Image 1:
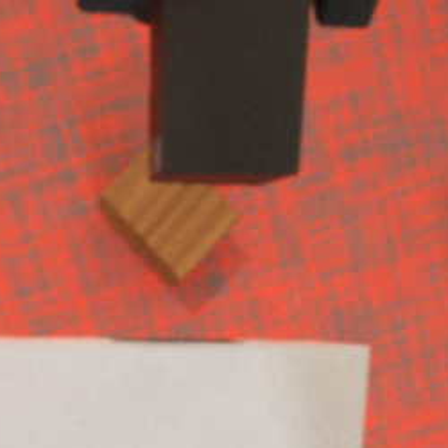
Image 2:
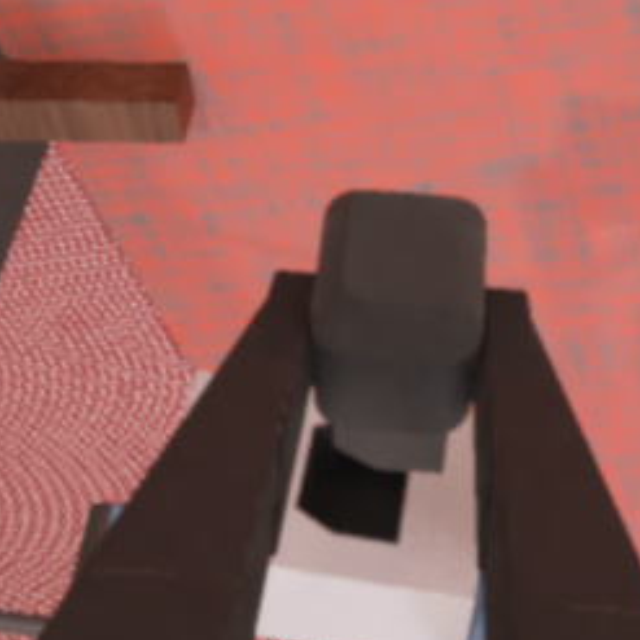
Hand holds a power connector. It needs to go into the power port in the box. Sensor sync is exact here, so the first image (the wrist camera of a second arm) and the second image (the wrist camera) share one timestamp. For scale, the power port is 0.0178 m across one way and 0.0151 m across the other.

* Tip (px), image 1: (216, 179)
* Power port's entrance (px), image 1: (175, 340)
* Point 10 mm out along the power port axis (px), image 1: (177, 253)
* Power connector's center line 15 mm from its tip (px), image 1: (222, 32)
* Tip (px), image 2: (392, 407)
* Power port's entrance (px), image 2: (355, 474)
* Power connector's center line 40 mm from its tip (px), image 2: (401, 263)
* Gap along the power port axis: 18.4 mm
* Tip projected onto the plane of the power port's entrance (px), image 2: (388, 469)
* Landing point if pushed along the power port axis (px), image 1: (211, 341)
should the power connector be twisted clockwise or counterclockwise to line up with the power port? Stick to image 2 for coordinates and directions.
clockwise
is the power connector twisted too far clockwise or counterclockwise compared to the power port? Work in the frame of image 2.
counterclockwise
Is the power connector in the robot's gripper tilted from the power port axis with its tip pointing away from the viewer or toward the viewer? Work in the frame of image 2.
Away
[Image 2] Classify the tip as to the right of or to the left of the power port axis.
Right
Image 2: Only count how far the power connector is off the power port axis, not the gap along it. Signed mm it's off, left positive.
-4.6 mm
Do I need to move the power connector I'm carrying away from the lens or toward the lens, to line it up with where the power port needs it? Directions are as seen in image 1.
I need to move it toward the lens.
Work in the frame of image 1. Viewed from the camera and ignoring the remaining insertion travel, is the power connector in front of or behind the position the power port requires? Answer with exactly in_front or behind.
behind
